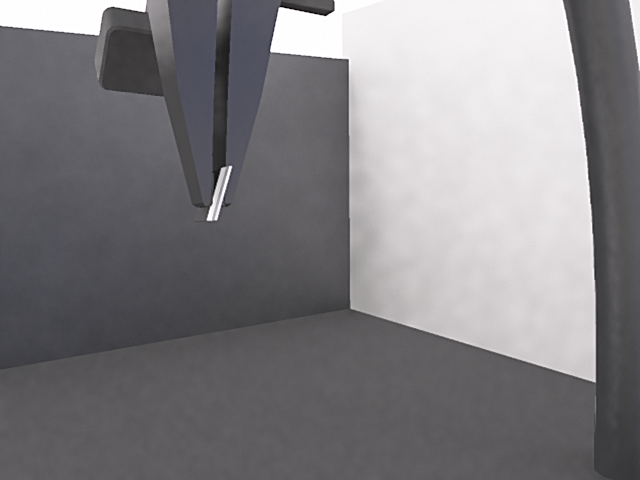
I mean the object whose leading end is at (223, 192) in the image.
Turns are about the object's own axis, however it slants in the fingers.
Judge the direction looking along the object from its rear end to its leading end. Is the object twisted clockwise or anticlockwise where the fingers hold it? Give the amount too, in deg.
Anticlockwise, 16°
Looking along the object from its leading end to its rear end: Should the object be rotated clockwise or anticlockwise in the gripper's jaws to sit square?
Anticlockwise
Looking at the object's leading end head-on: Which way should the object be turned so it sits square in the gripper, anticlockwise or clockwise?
Anticlockwise
